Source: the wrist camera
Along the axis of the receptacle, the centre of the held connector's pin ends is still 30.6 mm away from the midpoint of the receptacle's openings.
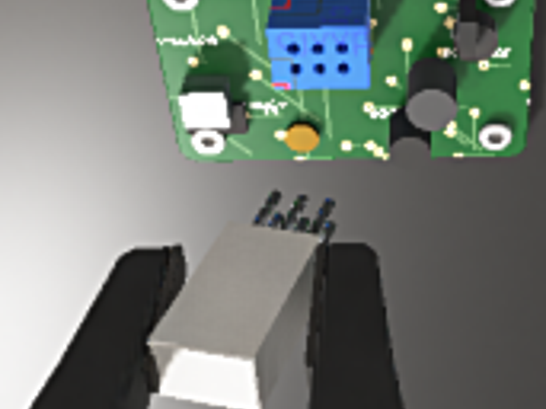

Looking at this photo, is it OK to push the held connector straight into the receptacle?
No. Tilt the held connector's tail end 16 degrees right and 2 degrees away from the camera, pivoting on its tip. Move the held connector 2 mm towards the camera. Then slide it straight in.

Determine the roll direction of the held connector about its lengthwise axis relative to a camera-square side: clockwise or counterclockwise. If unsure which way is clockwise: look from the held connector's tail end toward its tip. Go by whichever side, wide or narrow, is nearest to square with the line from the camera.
counterclockwise
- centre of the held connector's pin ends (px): (304, 210)
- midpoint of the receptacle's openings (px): (319, 58)
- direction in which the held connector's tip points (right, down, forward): [0.21, -0.57, 0.80]
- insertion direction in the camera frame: [-0.04, -0.65, 0.76]
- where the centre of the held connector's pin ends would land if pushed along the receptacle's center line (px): (321, 70)
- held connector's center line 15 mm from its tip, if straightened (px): (293, 297)
